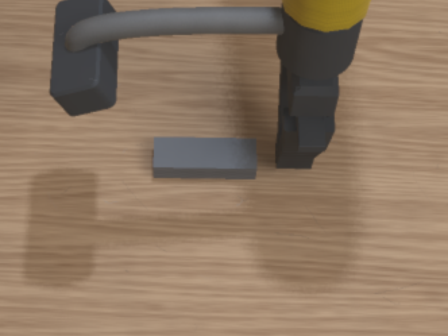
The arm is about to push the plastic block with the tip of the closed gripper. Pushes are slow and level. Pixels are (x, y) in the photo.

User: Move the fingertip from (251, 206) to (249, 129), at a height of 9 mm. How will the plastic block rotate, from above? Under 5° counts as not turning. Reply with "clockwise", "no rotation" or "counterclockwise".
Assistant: counterclockwise

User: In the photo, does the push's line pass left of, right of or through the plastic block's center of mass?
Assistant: Right of it

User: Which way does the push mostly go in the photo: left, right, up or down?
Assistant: up
